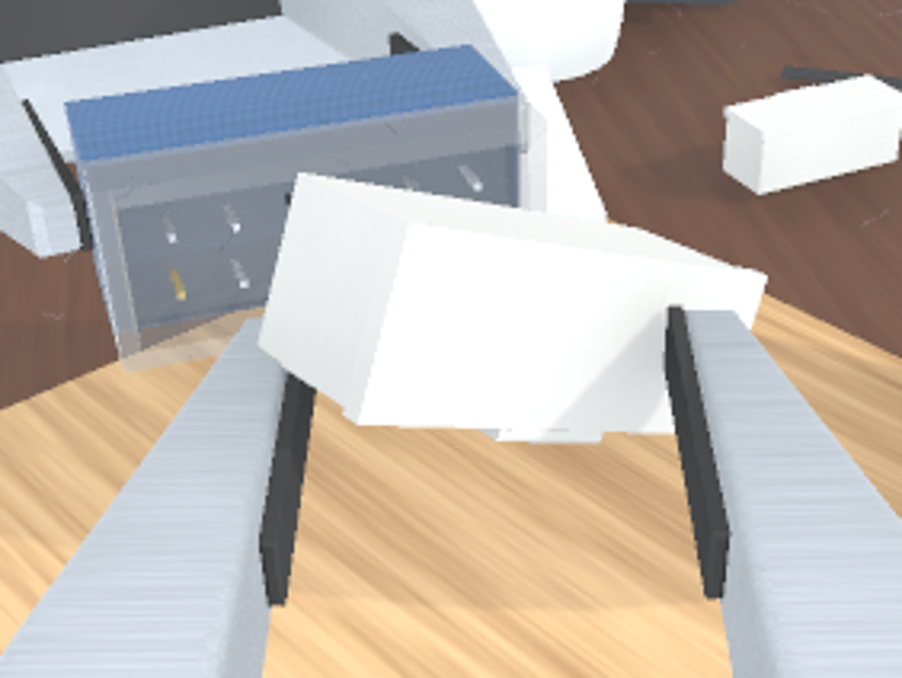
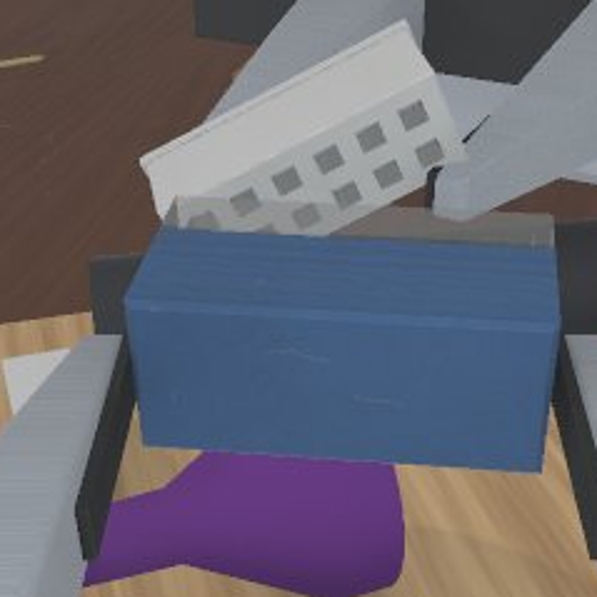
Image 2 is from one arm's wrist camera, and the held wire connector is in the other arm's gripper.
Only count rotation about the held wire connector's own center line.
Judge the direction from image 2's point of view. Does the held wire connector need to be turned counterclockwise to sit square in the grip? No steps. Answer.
No

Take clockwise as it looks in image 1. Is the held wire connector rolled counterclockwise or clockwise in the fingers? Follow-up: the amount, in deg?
21 degrees clockwise
